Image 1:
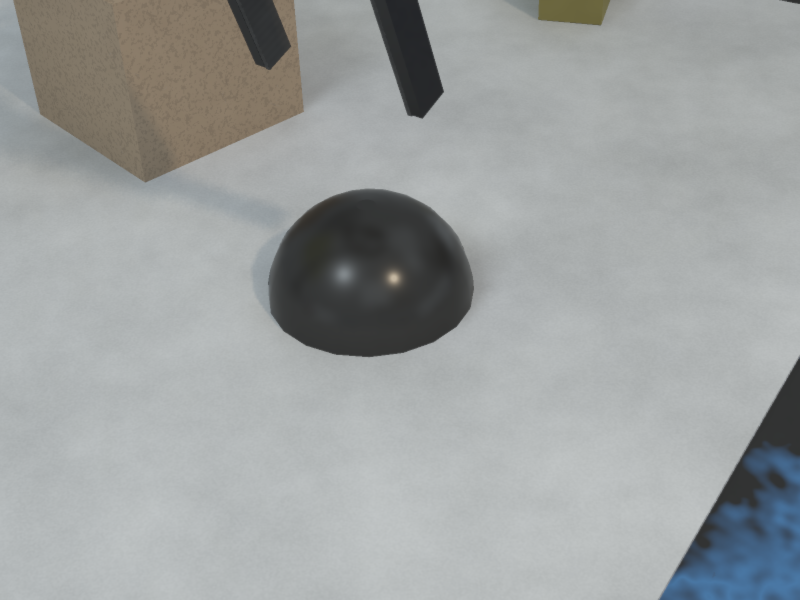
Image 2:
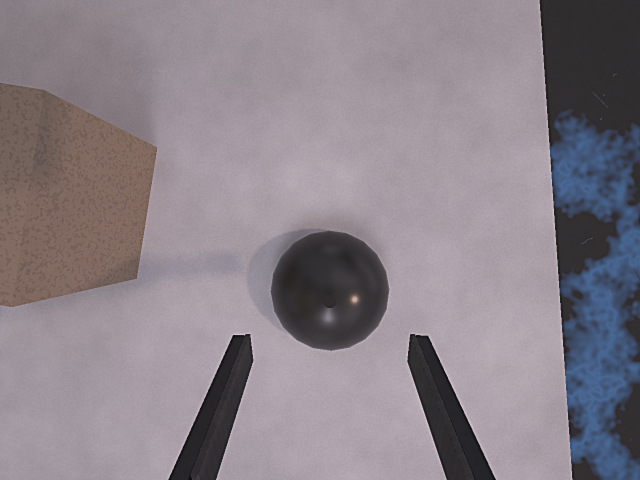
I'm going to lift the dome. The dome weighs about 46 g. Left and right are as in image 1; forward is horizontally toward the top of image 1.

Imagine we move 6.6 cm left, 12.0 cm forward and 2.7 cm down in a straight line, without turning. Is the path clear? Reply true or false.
false
